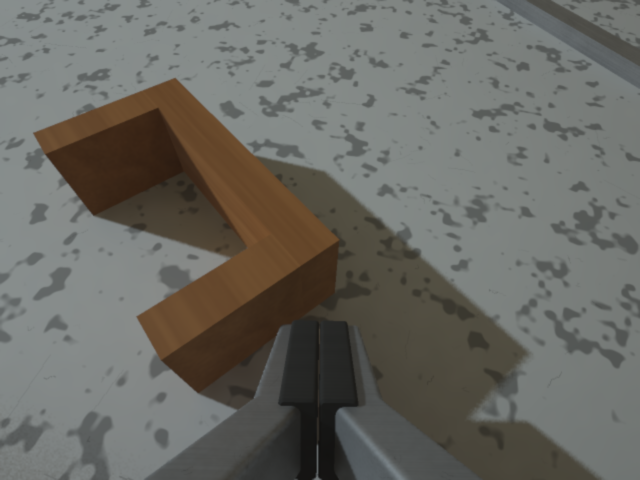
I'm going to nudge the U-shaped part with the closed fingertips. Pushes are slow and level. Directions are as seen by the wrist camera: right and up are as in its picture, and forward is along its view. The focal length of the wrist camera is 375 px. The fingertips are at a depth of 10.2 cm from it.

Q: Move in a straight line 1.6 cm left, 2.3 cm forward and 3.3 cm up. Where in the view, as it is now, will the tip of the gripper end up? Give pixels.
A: (271, 231)

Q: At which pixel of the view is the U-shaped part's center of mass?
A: (205, 202)

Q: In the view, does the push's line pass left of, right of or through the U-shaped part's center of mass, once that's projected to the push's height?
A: Right of it

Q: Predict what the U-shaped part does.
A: It slides, and turns counterclockwise by about 5° (seen from above).

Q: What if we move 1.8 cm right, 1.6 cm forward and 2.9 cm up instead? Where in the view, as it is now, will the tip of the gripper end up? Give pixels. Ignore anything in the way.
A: (376, 242)
